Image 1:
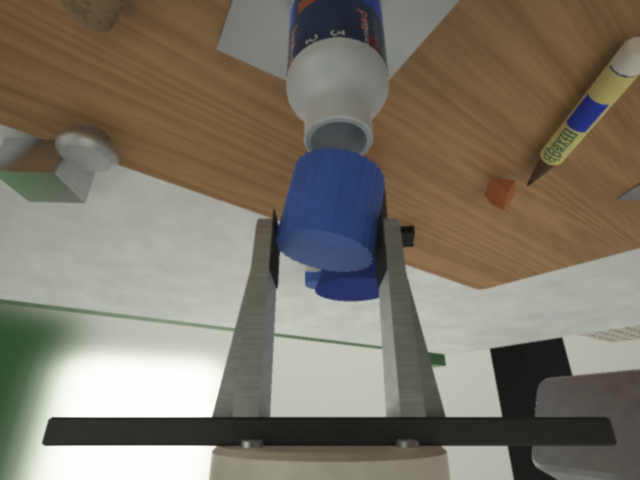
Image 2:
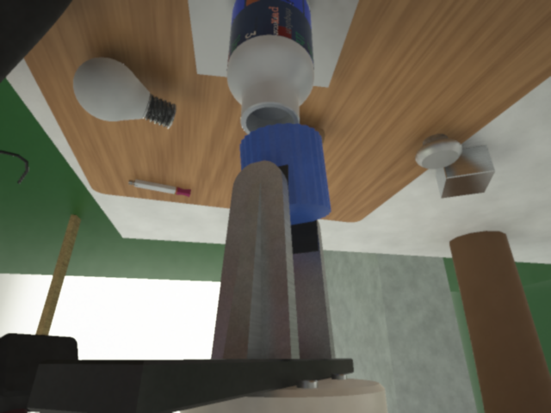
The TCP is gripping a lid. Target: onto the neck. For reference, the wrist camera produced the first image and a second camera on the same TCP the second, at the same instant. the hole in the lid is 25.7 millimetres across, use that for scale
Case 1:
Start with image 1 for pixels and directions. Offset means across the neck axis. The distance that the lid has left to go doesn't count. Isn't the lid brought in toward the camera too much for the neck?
No
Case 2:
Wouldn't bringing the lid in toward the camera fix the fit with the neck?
Yes
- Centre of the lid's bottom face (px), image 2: [280, 144]
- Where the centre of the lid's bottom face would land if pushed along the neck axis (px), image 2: [280, 120]
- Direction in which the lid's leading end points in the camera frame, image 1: [0.19, -0.90, 0.39]
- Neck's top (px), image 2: [270, 124]
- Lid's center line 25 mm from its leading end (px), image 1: [325, 243]
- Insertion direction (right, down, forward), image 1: [0.00, -0.91, 0.42]
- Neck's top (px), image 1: [338, 142]
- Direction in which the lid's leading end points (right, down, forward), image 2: [-0.09, -0.96, 0.25]
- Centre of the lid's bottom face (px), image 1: [339, 177]
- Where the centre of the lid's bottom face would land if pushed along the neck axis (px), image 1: [338, 151]
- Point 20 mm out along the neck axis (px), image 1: [339, 191]
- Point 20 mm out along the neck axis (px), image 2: [269, 166]
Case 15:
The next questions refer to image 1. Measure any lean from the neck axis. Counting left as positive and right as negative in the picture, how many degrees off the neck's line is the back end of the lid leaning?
11°
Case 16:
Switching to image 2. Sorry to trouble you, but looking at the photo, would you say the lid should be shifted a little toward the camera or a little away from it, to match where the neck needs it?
away
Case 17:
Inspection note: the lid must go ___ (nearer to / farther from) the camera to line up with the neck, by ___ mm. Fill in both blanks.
Farther from, 2.0 mm
